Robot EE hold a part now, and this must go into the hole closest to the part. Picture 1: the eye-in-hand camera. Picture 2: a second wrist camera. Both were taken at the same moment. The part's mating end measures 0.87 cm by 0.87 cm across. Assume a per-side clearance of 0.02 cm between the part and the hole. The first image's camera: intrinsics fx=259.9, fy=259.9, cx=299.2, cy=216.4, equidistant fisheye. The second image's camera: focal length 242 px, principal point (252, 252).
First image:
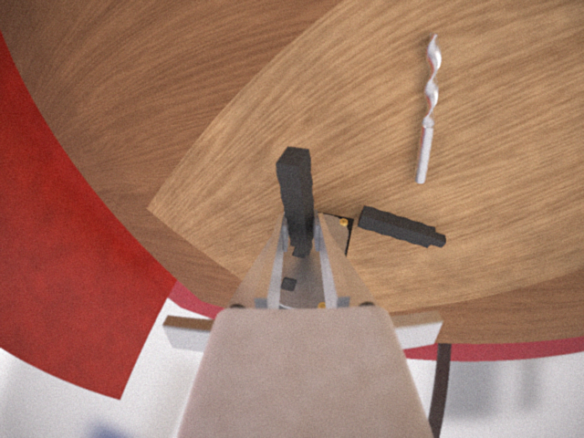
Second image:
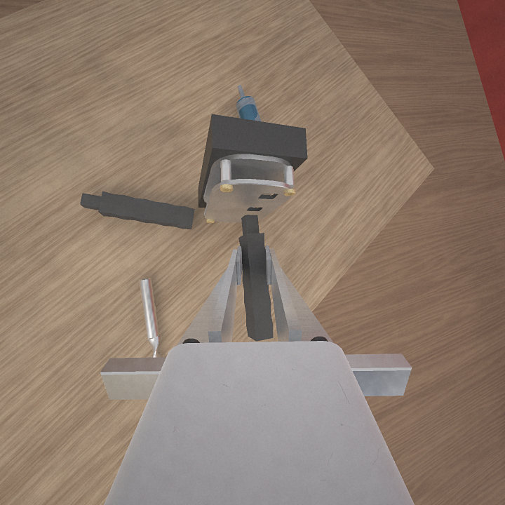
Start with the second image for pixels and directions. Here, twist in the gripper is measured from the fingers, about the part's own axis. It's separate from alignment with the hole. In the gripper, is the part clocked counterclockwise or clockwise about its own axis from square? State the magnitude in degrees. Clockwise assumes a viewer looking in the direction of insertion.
clockwise, 21 deg
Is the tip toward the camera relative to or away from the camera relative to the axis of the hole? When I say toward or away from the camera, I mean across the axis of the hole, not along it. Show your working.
The second image: tip at (249, 216), hole at (254, 209)
The first image: tip at (304, 249), hole at (299, 252)
Let g be the gap along the axis, d the offset away from the second image's camera, and s the offset to the right in the second image
s ≈ -3.5 mm
In the second image it looks 4.4 mm out along the axis: 0.96 g + 0.27 d = 4.4
In the first image it looks 1.5 mm out along the axis: 0.54 g + 0.84 d + 0.04 s = 1.5
Solving: g = 4.9 mm, d = -1.2 mm
=> toward
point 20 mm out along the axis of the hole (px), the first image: (298, 234)
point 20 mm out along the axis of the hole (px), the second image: (255, 239)
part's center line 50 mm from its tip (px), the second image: (256, 295)
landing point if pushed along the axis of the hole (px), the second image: (249, 208)
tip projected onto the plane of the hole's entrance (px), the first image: (304, 253)
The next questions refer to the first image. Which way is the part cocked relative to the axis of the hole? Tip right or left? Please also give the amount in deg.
right, 3 deg
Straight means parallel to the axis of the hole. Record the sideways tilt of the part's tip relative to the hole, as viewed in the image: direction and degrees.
Right, 3°
